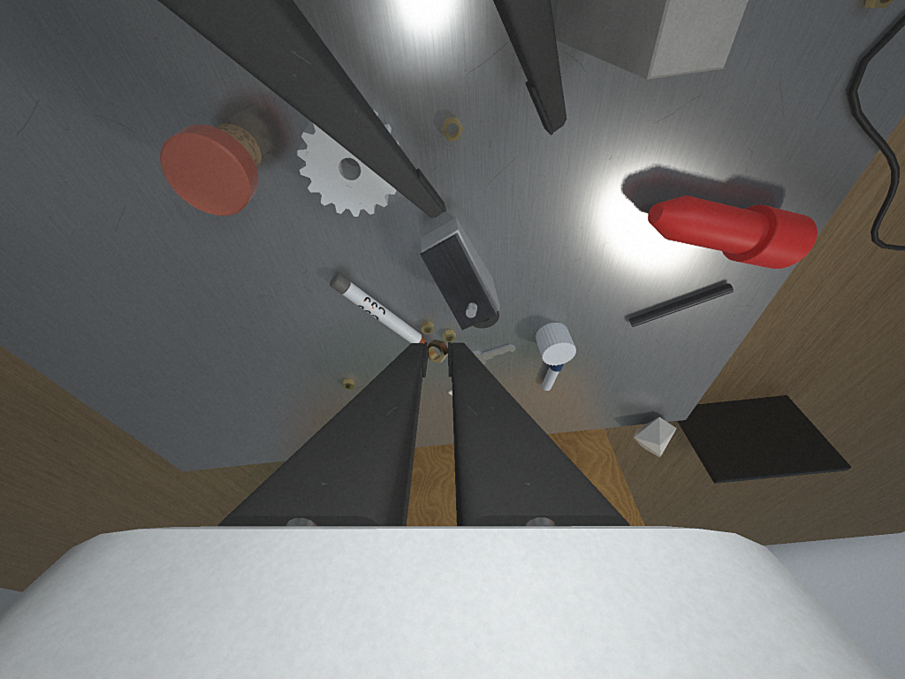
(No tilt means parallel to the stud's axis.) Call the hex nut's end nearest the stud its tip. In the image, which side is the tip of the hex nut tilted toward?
Right
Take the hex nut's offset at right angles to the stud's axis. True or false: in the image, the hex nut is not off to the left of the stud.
False
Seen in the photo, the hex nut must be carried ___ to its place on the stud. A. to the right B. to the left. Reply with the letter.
A
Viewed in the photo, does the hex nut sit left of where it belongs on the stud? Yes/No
Yes
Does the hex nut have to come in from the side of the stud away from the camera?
Yes
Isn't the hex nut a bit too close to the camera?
No
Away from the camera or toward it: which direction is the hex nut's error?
Away from the camera.
